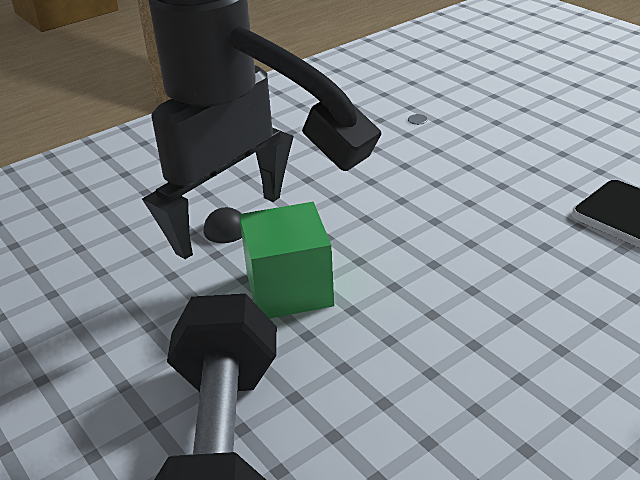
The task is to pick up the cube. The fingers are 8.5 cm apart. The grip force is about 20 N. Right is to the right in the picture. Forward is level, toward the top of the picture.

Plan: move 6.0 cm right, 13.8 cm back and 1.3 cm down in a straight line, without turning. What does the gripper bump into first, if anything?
The dumbbell
